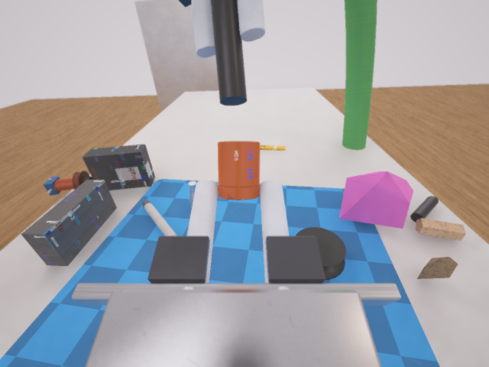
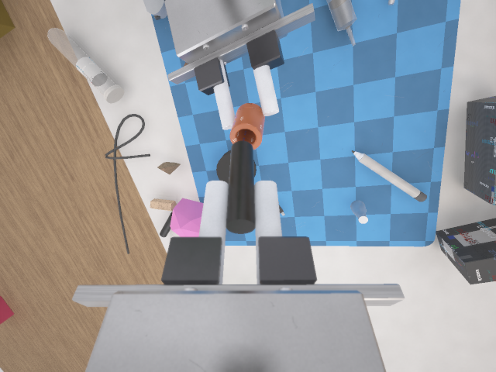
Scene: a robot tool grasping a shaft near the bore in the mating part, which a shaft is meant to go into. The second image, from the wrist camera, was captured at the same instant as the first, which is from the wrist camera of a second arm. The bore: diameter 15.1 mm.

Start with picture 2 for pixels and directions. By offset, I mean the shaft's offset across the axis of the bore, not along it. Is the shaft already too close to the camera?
Yes
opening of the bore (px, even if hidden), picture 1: (238, 142)
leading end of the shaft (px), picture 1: (233, 101)
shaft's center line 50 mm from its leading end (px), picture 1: (225, 7)
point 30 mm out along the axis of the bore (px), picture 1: (238, 87)
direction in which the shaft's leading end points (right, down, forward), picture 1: [0.09, 1.00, 0.02]
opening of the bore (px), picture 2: (245, 138)
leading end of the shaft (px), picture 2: (242, 149)
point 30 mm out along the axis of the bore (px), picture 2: (239, 164)
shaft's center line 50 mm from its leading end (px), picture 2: (240, 213)
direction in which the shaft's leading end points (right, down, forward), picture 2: [0.00, -0.77, 0.64]
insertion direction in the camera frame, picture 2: [0.12, -0.72, 0.68]
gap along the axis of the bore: 21.2 mm
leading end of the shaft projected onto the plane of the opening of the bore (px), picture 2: (246, 131)
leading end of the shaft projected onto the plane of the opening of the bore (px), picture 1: (233, 141)
